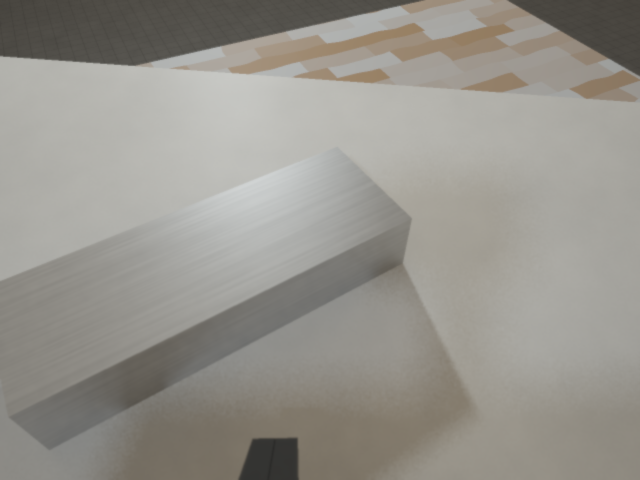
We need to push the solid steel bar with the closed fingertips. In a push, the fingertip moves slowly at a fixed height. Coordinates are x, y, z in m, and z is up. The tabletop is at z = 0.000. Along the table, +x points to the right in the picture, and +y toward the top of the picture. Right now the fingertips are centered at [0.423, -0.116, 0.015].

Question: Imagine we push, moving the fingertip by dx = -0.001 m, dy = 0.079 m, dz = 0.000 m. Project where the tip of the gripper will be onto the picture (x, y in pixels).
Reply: [285, 222]

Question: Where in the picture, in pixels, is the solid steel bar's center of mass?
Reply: [216, 274]

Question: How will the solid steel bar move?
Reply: It slides, and turns counterclockwise by about 30° (seen from above).

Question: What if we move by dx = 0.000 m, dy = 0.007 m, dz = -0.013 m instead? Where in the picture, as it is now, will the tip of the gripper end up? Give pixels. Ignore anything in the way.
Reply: [281, 445]
